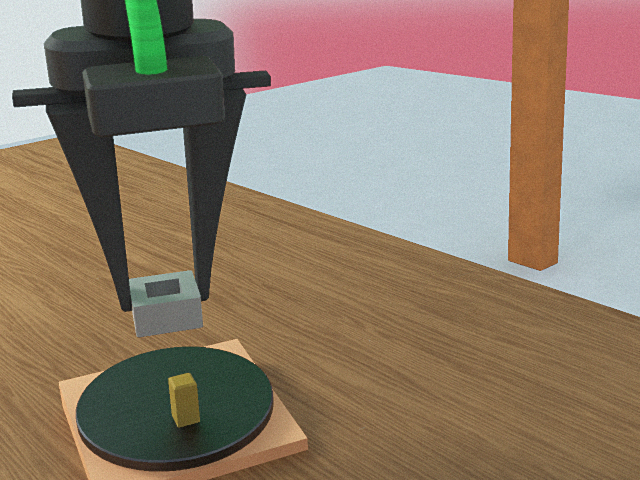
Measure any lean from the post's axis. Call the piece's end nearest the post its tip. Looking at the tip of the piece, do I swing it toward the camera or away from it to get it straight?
Away
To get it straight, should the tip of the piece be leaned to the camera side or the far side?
Lean it 2° to the far side.
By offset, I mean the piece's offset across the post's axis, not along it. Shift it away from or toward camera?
Toward
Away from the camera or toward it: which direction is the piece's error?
Away from the camera.
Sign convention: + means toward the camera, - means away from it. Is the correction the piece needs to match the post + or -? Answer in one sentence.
The correction is +.
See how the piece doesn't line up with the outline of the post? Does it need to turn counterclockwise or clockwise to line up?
counterclockwise
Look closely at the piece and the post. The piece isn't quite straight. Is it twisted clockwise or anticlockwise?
clockwise
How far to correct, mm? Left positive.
-5.2 mm
